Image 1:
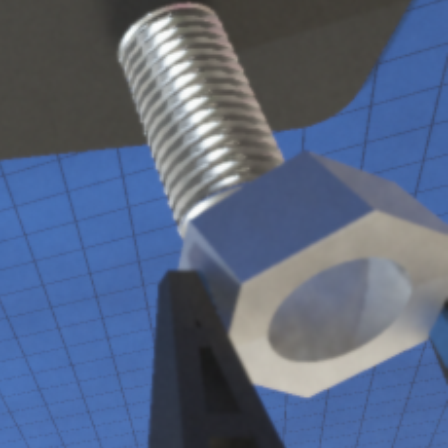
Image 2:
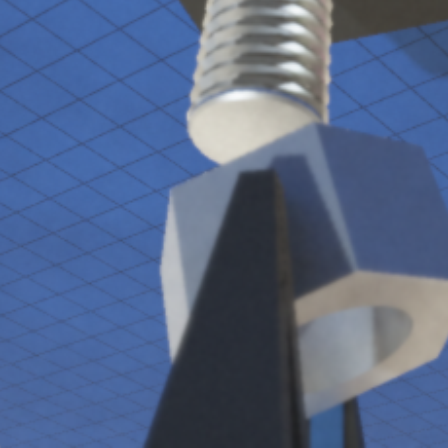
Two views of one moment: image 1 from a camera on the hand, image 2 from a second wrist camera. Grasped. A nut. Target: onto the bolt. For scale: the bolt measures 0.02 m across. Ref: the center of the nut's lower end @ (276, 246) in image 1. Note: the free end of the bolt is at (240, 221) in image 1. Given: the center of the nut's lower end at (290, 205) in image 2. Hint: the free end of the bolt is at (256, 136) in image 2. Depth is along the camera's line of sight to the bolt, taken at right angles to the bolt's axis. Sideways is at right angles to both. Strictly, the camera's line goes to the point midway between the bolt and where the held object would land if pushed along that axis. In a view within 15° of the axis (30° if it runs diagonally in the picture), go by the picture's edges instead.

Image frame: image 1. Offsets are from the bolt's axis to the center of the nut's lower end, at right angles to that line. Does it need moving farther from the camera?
Yes.

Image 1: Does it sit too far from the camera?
No.

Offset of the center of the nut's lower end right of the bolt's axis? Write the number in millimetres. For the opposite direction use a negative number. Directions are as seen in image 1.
3.5

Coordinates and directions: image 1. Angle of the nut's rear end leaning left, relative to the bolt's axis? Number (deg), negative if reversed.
-14

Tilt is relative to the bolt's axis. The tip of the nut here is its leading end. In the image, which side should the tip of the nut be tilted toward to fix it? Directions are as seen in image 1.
Right

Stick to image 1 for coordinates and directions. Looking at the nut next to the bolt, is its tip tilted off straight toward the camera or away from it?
Its tip is tilted off away from the camera.
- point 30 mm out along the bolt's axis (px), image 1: (300, 370)
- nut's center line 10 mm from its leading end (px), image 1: (311, 284)
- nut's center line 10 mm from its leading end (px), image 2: (311, 288)
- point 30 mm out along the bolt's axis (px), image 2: (230, 394)
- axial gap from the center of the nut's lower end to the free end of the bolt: 9.7 mm
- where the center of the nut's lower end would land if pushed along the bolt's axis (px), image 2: (295, 134)
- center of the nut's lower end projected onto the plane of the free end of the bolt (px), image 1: (257, 201)
